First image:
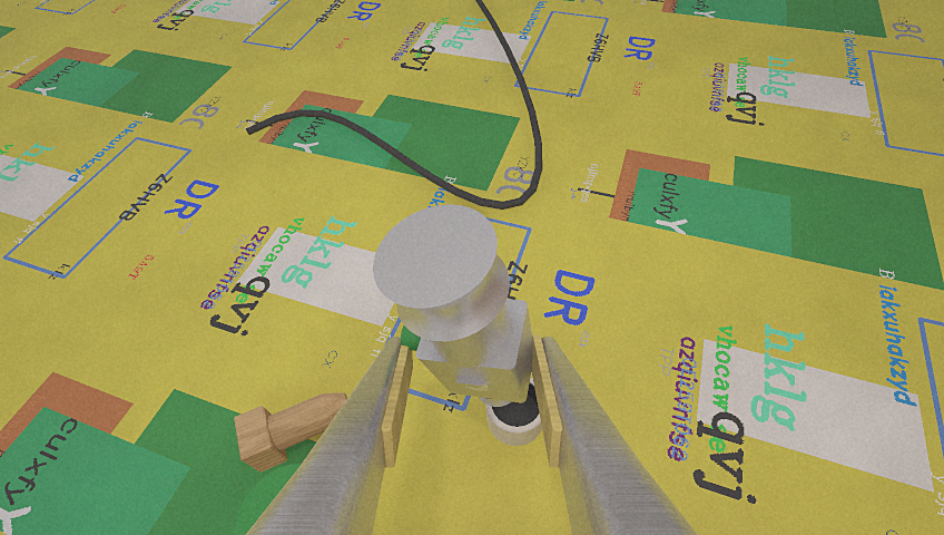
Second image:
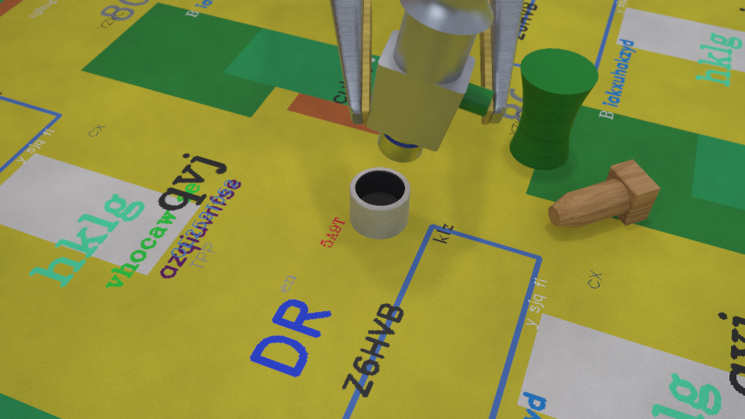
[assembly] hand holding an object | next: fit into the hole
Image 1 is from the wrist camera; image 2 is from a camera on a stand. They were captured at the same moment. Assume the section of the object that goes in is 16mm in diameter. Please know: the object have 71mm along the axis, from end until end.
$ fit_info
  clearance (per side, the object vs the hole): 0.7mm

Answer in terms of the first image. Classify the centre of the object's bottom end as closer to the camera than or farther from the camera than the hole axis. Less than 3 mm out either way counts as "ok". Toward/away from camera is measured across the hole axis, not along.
ok
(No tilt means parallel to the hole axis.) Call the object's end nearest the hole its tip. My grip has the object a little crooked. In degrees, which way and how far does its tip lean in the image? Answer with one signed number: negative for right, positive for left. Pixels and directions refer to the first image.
-11°
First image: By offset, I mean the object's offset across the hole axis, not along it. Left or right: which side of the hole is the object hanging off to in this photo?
left
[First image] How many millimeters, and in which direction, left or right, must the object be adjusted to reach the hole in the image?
6.1 mm, right
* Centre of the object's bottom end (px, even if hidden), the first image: (498, 384)
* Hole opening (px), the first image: (516, 401)
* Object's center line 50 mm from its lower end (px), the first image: (459, 304)
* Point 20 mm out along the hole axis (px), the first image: (517, 379)
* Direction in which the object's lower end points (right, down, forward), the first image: [0.24, 0.58, 0.77]
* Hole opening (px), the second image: (380, 187)
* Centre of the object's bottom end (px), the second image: (399, 146)
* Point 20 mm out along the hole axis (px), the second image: (381, 146)
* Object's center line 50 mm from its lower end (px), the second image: (439, 25)
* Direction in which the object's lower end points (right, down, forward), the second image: [-0.21, 0.65, 0.73]
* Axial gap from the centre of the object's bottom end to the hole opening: 19.0 mm
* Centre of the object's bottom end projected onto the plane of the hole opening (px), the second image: (397, 185)
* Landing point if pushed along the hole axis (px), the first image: (499, 405)
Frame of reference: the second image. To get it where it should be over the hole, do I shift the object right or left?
left
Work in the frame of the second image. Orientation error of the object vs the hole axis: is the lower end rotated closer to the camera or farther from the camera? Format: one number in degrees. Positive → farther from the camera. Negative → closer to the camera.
1
